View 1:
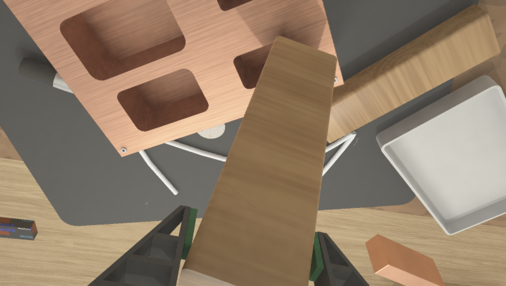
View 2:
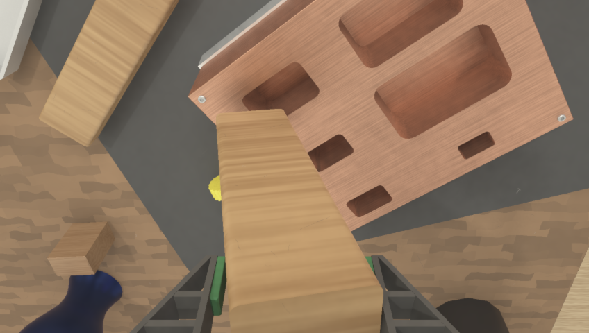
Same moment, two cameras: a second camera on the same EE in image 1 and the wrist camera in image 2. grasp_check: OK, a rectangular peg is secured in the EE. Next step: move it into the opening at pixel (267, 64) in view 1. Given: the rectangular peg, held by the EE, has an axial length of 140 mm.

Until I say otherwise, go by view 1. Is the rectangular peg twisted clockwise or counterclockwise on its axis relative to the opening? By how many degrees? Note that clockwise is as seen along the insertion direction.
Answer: Clockwise, 37°
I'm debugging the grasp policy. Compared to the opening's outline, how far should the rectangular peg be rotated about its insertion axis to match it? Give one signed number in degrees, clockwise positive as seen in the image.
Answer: -37°
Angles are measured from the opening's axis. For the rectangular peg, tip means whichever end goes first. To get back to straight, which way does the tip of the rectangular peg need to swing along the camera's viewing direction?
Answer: Away from the camera
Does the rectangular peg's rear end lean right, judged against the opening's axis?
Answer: No
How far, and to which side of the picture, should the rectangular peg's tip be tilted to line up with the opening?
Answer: 15° to the left
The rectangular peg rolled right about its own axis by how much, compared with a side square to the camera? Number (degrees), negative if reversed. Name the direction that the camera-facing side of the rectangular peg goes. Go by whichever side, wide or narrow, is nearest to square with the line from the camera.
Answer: 7
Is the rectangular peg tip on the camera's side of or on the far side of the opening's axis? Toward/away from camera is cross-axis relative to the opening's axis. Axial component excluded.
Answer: Camera's side
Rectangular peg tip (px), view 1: (301, 61)
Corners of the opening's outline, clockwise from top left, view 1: (231, 58), (292, 35), (303, 70), (245, 90)
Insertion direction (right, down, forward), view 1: [0.00, -0.59, 0.81]
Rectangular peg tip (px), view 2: (251, 129)
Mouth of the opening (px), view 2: (280, 96)
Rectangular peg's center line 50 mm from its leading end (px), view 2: (263, 169)
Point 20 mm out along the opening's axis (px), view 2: (279, 114)
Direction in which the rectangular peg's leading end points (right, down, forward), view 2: [-0.19, -0.42, 0.89]
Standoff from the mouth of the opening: 14.4 mm
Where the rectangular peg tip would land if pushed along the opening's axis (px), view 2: (253, 116)
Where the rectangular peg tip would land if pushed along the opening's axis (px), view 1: (298, 52)
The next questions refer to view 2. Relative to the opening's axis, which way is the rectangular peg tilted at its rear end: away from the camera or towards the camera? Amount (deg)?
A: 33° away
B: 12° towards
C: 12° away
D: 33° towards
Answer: B
